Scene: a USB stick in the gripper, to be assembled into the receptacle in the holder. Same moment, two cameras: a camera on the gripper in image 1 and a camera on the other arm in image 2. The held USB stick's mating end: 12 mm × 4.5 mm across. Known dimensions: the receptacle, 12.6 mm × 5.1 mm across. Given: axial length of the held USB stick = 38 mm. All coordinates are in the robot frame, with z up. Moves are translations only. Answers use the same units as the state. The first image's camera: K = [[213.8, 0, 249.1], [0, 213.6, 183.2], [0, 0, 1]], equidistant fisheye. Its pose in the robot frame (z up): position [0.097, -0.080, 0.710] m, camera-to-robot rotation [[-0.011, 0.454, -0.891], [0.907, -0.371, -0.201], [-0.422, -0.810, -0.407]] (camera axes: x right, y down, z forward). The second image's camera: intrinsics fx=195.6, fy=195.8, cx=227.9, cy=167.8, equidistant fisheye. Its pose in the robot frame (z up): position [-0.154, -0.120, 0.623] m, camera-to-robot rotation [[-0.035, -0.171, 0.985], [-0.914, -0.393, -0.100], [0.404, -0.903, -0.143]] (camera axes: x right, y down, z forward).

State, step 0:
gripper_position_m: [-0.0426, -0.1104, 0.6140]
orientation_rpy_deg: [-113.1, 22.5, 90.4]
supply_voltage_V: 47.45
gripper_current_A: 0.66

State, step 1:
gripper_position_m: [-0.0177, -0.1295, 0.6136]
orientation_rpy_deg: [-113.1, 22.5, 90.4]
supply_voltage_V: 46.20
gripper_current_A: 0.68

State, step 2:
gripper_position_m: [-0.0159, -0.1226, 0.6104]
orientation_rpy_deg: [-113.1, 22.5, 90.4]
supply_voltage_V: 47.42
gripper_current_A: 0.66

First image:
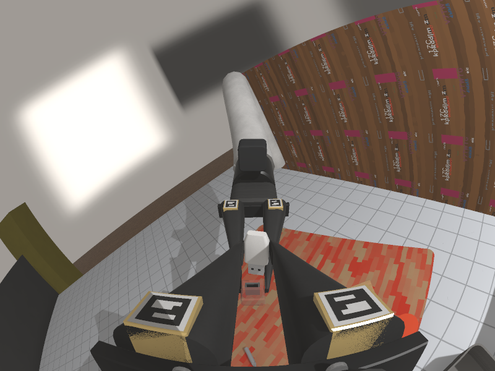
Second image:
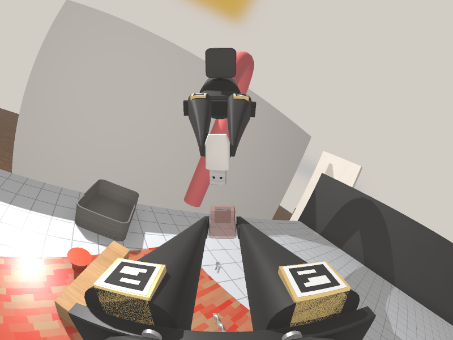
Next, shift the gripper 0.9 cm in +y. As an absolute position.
[-0.0159, -0.1136, 0.6104]

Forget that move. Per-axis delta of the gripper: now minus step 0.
[0.0267, -0.0122, -0.0036]

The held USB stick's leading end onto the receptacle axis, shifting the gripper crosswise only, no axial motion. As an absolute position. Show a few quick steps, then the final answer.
Now at [-0.0159, -0.1226, 0.6104]
Move by [-0.0024, -0.0035, 0.0014]
x: -0.0159 - 0.0024 = -0.0183
y: -0.1226 - 0.0035 = -0.1261
z: 0.6104 + 0.0014 = 0.6118
Final answer: [-0.0183, -0.1261, 0.6118]
